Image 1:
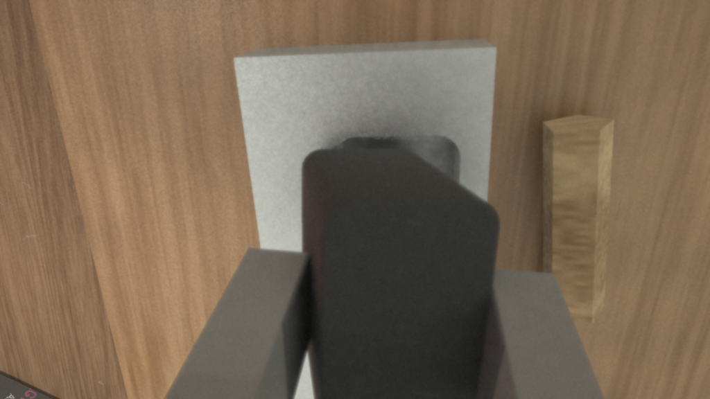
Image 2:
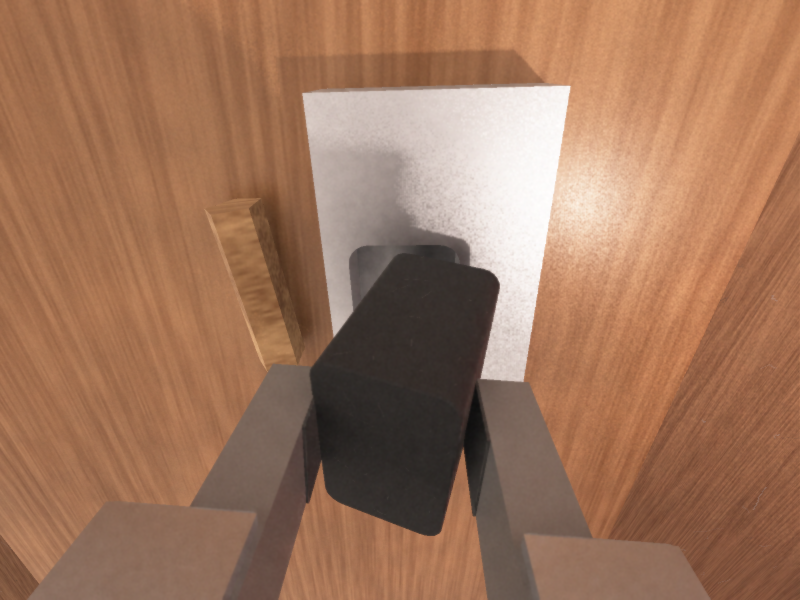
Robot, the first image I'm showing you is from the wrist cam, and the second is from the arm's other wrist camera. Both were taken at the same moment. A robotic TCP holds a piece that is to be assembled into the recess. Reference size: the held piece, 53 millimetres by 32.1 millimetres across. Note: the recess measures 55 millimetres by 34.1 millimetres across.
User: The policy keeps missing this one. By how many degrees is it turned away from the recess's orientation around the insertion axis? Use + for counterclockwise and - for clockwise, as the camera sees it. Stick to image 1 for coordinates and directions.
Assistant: -4.6°
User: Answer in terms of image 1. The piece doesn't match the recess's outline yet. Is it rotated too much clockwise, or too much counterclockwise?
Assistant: It's rotated too much clockwise.
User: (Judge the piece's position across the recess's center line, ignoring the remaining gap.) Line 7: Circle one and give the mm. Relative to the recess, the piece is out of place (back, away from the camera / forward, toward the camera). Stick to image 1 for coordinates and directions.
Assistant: Back, away from the camera, 2.4 mm
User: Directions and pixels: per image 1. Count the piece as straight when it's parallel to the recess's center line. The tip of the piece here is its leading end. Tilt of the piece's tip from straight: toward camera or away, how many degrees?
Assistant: Away, 8.0°
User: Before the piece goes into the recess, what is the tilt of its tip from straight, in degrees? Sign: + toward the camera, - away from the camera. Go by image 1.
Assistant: -8.0°
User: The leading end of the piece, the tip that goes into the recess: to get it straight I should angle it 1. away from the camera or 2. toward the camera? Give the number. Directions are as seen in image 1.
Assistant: 2
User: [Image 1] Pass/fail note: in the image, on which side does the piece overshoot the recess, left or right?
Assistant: Left
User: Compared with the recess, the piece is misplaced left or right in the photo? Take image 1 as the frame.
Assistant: Left
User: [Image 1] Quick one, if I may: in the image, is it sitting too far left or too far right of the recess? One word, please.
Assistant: left
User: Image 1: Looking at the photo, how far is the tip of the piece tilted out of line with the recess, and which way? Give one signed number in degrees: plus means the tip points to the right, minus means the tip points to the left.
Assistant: -15.8°
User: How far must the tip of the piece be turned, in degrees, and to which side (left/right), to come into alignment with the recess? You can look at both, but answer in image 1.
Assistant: 15.8 degrees, right
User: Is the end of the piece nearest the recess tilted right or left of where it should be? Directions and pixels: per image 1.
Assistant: left
